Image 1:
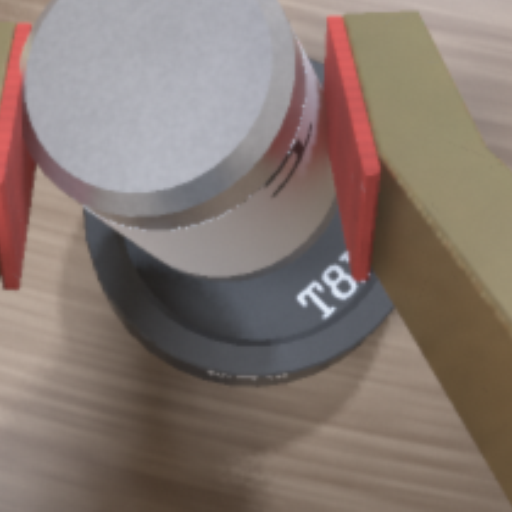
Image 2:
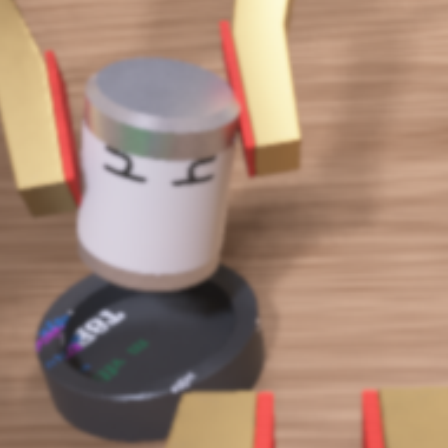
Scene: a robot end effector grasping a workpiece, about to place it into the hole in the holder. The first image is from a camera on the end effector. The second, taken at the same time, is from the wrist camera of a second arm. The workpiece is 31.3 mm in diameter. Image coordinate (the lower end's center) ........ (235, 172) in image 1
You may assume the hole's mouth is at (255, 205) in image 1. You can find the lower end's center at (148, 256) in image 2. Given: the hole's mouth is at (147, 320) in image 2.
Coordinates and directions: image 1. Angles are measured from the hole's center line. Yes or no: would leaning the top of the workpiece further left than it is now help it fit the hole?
no
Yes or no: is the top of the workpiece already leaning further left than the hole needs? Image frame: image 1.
yes
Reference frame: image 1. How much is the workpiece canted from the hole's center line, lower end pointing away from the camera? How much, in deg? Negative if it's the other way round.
+3
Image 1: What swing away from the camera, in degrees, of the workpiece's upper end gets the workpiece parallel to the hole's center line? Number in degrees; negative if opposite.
+3
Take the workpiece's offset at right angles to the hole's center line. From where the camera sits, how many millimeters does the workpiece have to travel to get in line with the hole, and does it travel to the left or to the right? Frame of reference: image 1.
4 mm, to the right
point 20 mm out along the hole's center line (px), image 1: (263, 167)
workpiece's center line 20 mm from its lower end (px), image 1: (197, 128)
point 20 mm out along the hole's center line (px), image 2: (130, 250)
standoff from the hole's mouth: 18 mm
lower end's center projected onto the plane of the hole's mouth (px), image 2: (162, 317)
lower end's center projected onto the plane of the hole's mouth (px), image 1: (231, 206)
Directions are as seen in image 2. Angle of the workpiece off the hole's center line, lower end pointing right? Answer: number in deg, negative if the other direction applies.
-15
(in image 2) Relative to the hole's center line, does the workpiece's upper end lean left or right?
right
